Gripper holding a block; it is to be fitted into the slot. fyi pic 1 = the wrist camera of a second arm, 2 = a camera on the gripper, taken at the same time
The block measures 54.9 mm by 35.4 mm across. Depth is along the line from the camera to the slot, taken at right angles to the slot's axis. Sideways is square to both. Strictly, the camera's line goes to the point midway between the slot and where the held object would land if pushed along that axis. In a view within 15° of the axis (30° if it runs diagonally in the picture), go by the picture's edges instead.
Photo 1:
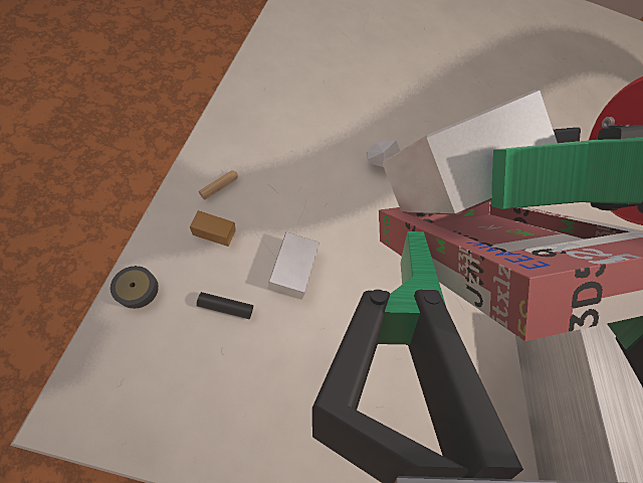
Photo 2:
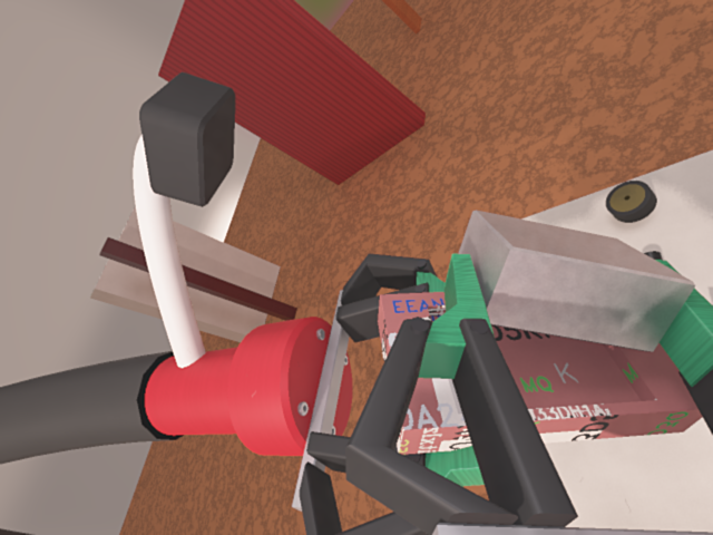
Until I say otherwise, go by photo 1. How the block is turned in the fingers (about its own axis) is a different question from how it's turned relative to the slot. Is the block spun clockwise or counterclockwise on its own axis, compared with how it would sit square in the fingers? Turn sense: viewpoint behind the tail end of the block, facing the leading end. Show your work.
Across its leading end, its midline runs from (425,213) to (507,178)
Square in the fingers, that would run from (424,213) to (508,178)
So it's rolled about 2° counterclockwise
So: counterclockwise

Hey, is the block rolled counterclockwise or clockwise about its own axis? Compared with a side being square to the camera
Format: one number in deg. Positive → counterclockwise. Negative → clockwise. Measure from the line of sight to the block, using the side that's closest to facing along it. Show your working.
Across its leading end, its midline runs from (425,213) to (507,178)
Square to the camera, that would run from (422,211) to (515,178)
So it's rolled about 25° counterclockwise
So: +25

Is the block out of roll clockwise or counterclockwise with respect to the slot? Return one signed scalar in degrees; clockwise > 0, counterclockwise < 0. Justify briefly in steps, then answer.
Across its leading end, its midline runs from (425,213) to (507,178)
Matched to the slot, that would run from (427,213) to (504,178)
So it's rolled about 6° clockwise
So: +6

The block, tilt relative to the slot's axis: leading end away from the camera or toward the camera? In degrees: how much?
0°

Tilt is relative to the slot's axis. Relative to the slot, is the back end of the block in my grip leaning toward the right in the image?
No

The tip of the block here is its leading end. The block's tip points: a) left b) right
b
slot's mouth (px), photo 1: (495,220)
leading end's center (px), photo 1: (466,195)
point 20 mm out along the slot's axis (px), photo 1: (498,165)
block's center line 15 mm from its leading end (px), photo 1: (452,158)
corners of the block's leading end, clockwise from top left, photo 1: (403,212), (472,183), (561,170), (457,214)
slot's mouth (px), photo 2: (529,348)
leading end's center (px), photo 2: (541,308)
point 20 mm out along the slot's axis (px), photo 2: (550,308)
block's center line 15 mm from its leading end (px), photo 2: (559,269)
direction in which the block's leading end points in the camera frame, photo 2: [-0.20, 0.89, 0.41]
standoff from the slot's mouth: 9.7 mm
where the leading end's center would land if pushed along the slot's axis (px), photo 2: (532,326)
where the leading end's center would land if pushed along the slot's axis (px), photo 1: (466,221)
